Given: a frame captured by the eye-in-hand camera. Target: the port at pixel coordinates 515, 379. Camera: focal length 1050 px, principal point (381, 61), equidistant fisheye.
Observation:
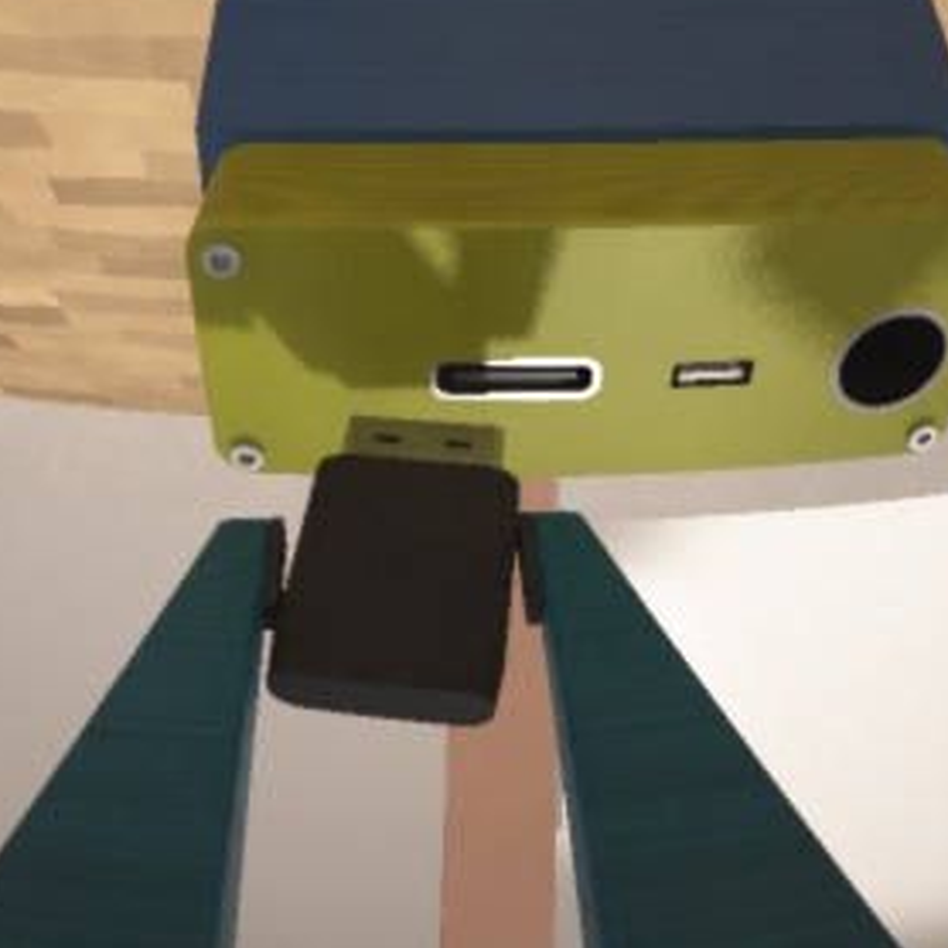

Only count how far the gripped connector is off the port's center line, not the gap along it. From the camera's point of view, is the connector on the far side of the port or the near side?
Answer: The far side

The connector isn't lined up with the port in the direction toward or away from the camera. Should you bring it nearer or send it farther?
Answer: Nearer

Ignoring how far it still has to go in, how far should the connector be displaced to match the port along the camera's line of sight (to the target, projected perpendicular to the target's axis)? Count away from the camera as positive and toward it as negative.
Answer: -3.1 mm

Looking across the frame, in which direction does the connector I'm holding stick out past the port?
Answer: To the left.

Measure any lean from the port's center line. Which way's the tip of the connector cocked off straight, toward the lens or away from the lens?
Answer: Toward

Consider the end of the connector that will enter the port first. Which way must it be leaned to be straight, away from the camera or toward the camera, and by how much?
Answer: Away from the camera, 4.7°

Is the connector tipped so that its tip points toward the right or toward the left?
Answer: Its tip points toward the right.
